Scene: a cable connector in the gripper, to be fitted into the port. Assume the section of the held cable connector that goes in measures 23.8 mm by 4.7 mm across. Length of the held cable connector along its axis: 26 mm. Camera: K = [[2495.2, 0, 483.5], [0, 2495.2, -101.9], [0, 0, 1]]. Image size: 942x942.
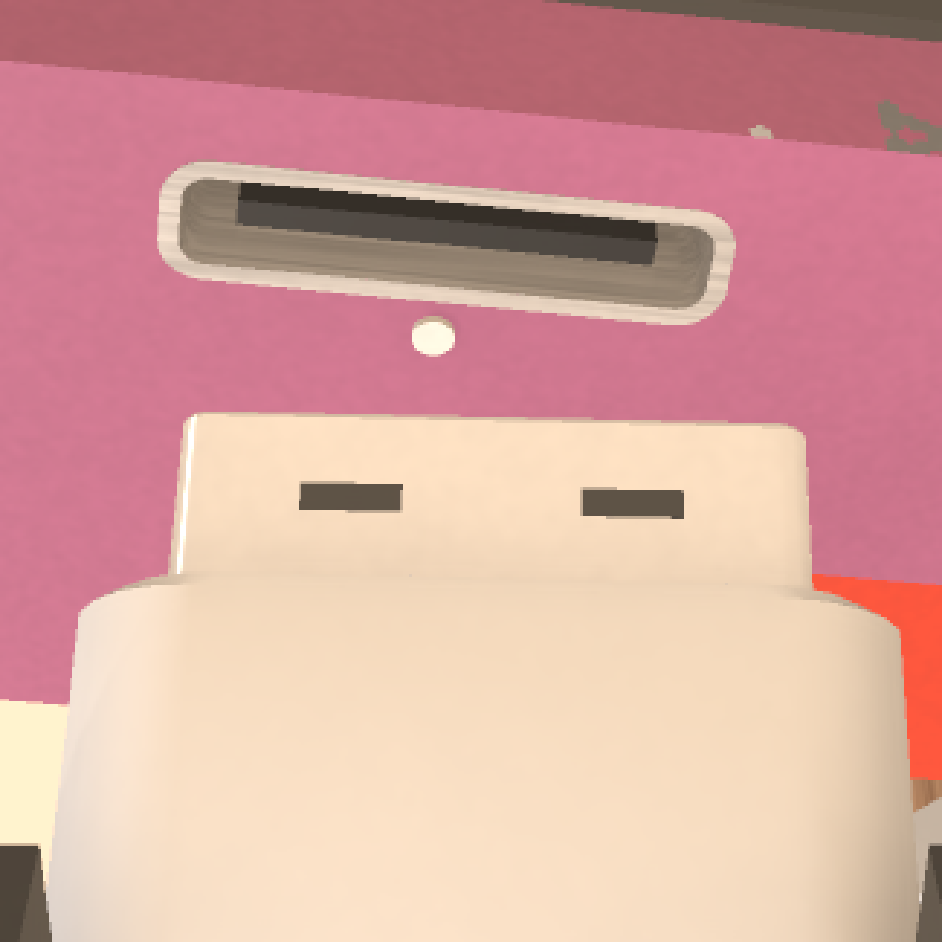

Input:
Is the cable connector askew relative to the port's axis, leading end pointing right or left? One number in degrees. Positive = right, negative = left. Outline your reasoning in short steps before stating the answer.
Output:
Leading end at [493, 438]
10 mm back along its center line: [487, 697]
If it were straight, that would be at [494, 638]
The difference has a component of 6.0 px left
At about 27.84 px/mm, that's 6.0 / 27.84 = 0.2 mm
Its back end leans asin(0.2 / 10) = 1° that way, so its leading end points right
Answer: 1
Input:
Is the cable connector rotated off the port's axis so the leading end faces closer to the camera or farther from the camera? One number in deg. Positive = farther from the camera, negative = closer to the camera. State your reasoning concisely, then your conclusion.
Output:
If it were straight, the cable connector would be seen about 44° from end-on
It's seen about 68° from end-on
Its back end leans 68 - 44 = 24° farther from the camera, so its leading end points closer to the camera
Answer: -24
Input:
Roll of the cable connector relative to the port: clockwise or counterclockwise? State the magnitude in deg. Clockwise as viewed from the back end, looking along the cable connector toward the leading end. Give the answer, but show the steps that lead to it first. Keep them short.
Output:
Across its leading end, its midline runs from [186, 432] to [801, 445]
Matched to the port, that would run from [185, 416] to [795, 460]
So it's rolled about 7° counterclockwise
Answer: 7° counterclockwise
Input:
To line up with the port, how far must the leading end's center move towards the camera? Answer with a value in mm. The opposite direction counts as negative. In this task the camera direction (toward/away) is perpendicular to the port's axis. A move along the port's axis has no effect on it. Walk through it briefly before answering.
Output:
Leading end at [493, 438], port at [446, 244]
Gap along the axis ≈ 16.1 mm
Pushed straight in, it lands at [492, 183]
Its miss has a component of 61.6 px closer to the camera
Scale that way ≈ 17.67 px/mm
Offset = 61.6 / 17.67 = 3.5 mm
Answer: -3.5
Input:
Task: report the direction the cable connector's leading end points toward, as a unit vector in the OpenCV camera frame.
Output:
[0.03, -0.82, 0.57]
